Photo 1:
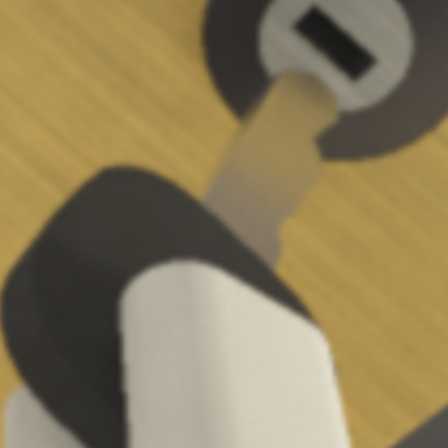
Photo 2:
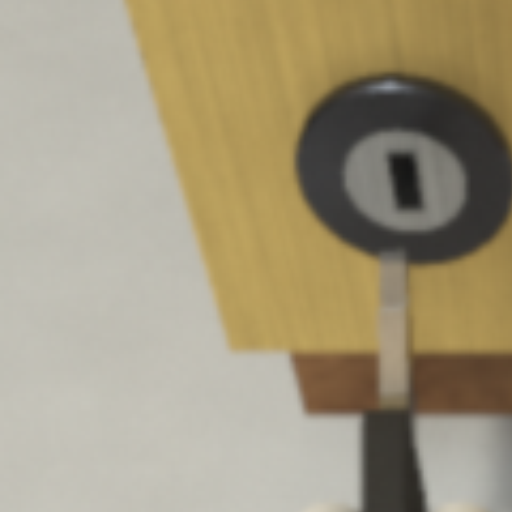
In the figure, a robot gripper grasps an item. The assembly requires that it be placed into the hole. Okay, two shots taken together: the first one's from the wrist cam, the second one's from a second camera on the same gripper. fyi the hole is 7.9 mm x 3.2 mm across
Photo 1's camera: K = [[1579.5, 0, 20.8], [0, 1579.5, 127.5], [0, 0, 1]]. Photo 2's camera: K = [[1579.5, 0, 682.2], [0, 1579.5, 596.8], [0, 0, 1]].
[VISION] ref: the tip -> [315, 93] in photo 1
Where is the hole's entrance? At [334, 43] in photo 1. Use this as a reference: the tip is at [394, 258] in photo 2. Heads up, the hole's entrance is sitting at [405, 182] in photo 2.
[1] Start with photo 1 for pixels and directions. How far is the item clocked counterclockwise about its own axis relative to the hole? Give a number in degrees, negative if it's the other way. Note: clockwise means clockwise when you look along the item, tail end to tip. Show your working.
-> Across its tip, its midline runs from [305, 83] to [324, 102]
Matched to the hole, that would run from [305, 83] to [324, 102]
So it's rolled about 0°
=> 0
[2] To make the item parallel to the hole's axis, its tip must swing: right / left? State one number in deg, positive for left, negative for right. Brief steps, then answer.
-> Tip at [315, 93]
30 mm back along its center line: [208, 282]
If it were straight, that would be at [271, 279]
The difference has a component of 60.9 px left
At about 15.24 px/mm, that's 60.9 / 15.24 = 4.0 mm
Its tail end leans asin(4.0 / 30) = 8° that way, so its tip points right
=> +8
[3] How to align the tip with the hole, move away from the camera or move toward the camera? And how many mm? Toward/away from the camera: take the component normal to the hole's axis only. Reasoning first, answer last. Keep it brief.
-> Photo 1: tip at [315, 93], hole at [334, 43]
Photo 2: tip at [394, 258], hole at [405, 182]
Let g be the gap along the axis, d the offset away from photo 1's camera, and s the offset to the right in photo 1
s ≈ -0.7 mm
In photo 1 it looks 4.3 mm out along the axis: 0.39 g + 0.92 d + 0.01 s = 4.3
In photo 2 it looks 7.9 mm out along the axis: 0.61 g - 0.58 d - 0.53 s = 7.9
Solving: g = 12.0 mm, d = -0.4 mm
=> Away, 0.4 mm
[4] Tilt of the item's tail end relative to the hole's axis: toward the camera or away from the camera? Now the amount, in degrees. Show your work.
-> Tip at [315, 93]
30 mm back along its center line: [208, 282]
If it were straight, that would be at [271, 279]
The difference has a component of 20.0 px away from the camera
At about 12.79 px/mm, that's 20.0 / 12.79 = 1.6 mm
Its tail end leans asin(1.6 / 30) = 3° that way, so its tip points toward the camera
=> Away, 3°
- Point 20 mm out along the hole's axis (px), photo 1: [312, 141]
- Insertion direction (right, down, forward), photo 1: [0.26, -0.43, 0.87]
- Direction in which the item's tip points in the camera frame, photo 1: [0.39, -0.44, 0.81]
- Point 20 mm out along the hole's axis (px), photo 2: [384, 303]
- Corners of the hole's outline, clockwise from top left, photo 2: [385, 152], [415, 152], [424, 211], [395, 211]
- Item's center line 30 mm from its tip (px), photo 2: [399, 482]
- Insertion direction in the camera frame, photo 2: [0.00, -0.78, 0.62]
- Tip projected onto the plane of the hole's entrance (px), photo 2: [406, 188]
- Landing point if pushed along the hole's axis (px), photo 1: [328, 37]
